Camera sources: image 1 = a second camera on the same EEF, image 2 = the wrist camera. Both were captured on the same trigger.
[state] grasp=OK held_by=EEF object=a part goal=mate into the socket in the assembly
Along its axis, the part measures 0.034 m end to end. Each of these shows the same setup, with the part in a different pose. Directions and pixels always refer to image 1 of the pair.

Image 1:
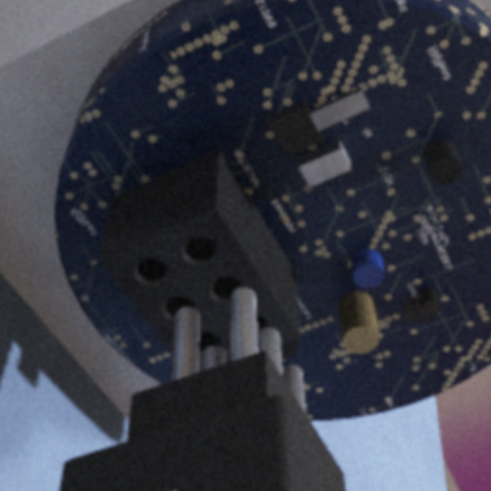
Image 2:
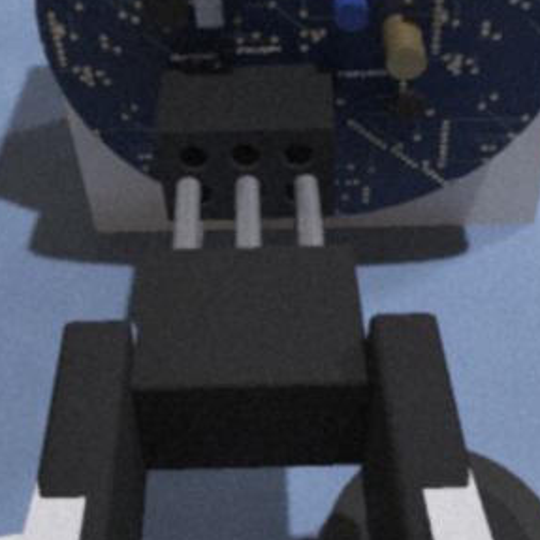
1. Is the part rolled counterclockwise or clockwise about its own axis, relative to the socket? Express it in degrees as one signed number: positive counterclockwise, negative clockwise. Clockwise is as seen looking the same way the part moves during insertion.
-2.9
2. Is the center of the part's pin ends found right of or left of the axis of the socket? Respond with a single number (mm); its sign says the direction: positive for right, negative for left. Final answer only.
6
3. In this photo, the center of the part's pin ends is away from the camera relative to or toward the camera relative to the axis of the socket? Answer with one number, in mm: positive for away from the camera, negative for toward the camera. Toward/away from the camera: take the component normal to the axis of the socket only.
-2
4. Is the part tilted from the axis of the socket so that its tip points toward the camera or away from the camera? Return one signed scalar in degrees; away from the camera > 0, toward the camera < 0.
-2.7
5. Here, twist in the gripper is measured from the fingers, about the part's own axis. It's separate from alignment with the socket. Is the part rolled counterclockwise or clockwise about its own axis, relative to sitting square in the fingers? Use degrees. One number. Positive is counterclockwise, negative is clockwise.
0.0

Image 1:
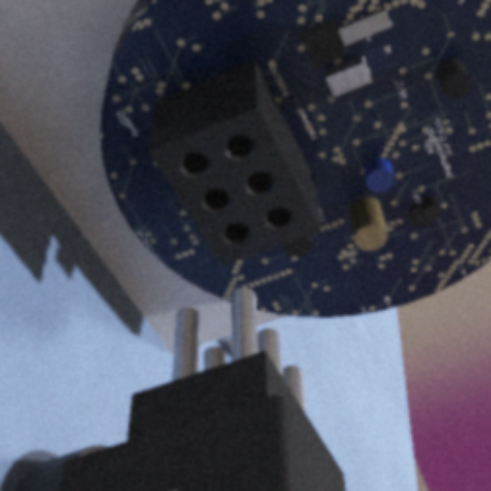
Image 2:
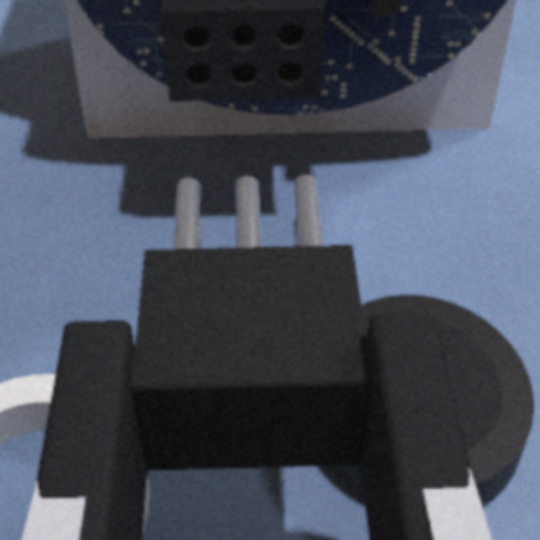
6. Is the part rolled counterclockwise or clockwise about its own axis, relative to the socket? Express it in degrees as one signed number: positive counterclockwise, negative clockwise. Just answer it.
0.0
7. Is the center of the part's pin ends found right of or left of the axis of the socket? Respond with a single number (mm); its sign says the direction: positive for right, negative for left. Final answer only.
0
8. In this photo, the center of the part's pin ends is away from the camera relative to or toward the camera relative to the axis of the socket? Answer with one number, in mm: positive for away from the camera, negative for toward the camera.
0
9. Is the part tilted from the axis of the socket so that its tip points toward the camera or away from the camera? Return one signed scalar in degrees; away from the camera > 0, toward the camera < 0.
0.0
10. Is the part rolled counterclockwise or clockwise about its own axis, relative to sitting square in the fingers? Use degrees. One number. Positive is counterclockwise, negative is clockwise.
0.0

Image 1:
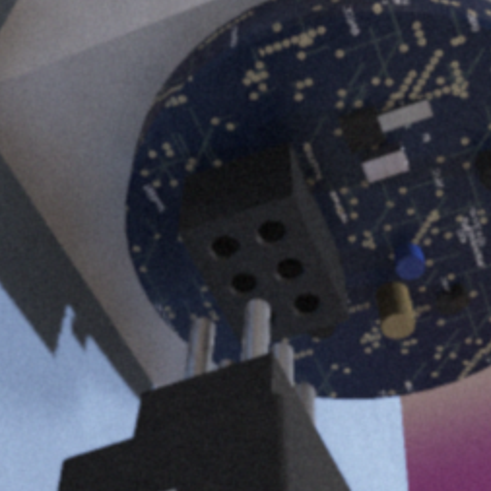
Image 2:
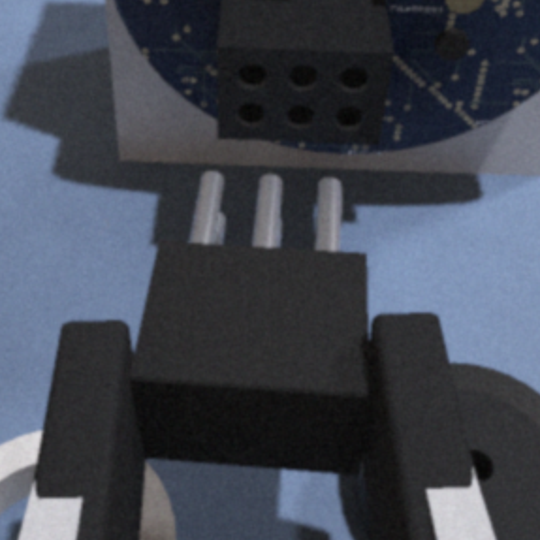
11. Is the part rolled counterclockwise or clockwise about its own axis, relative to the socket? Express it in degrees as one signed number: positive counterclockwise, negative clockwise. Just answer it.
2.3
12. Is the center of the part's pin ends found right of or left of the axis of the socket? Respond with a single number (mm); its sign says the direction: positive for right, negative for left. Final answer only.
-2
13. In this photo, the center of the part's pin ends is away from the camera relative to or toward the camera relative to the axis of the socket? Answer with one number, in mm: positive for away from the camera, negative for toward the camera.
-4
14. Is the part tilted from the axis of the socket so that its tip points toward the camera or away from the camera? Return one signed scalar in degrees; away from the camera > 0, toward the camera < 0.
3.1
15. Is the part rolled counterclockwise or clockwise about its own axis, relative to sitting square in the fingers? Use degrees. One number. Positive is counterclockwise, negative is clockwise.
0.1

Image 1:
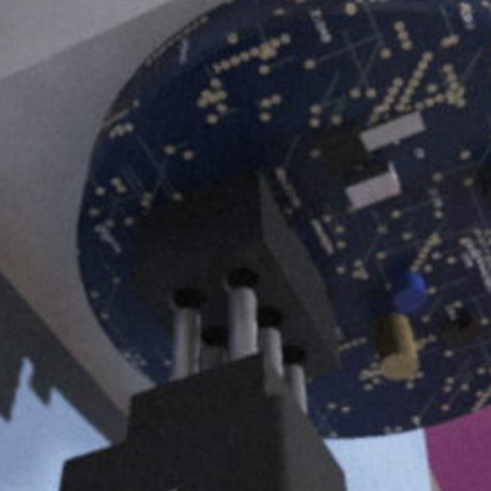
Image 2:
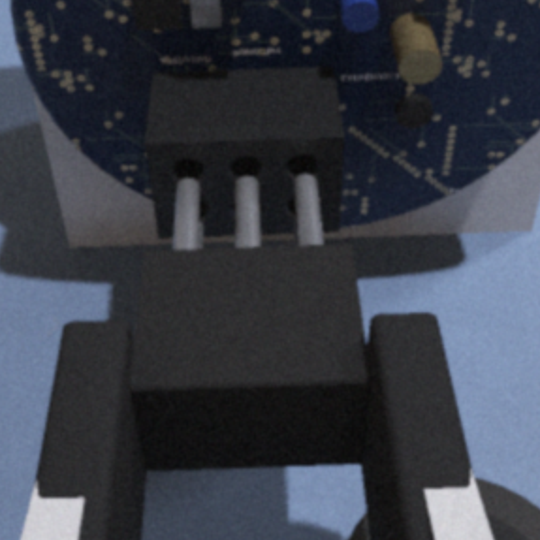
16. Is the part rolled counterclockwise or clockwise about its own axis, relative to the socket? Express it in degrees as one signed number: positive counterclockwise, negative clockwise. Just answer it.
0.0
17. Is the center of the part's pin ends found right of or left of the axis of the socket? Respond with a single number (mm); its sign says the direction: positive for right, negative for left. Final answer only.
0
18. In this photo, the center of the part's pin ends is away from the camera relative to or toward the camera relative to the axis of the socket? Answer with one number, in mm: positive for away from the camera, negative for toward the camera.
0
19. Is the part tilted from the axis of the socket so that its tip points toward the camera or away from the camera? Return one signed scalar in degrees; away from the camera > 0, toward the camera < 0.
0.1
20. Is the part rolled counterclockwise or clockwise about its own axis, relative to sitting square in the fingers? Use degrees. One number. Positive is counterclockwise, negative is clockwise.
0.8

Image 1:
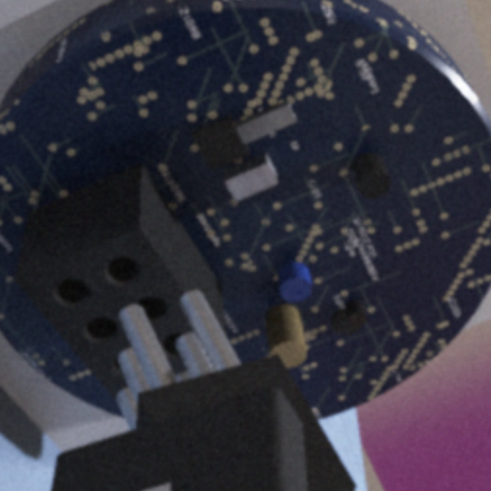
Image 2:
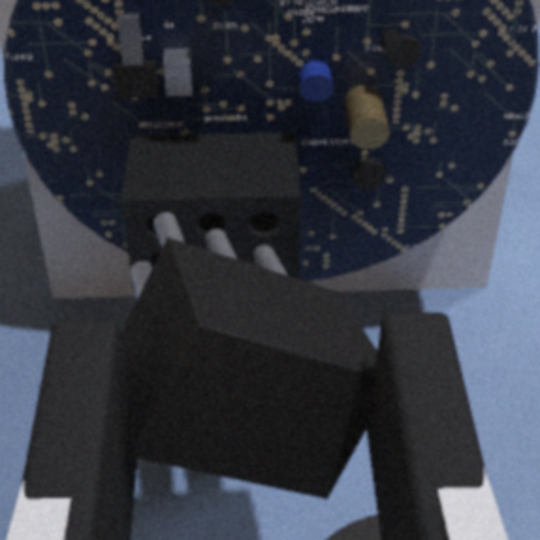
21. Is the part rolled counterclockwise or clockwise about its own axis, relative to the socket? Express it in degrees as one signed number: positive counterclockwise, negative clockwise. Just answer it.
-29.7
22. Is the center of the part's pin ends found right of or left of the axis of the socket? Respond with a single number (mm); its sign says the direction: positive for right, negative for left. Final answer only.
4
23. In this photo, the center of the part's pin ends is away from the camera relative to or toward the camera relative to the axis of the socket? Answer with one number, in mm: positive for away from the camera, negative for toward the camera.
-4
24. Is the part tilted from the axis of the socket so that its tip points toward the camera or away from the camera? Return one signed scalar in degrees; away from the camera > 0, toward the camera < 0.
-5.2
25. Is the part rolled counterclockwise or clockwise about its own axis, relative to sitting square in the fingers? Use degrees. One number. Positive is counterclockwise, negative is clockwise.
-27.8
